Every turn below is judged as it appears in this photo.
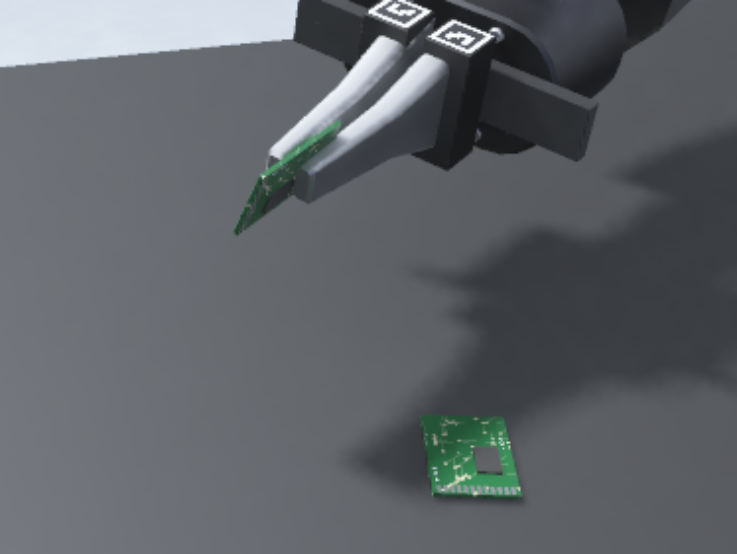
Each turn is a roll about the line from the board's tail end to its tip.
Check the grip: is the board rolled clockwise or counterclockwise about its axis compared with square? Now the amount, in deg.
16 degrees clockwise

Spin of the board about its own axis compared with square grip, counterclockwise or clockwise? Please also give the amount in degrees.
16 degrees clockwise
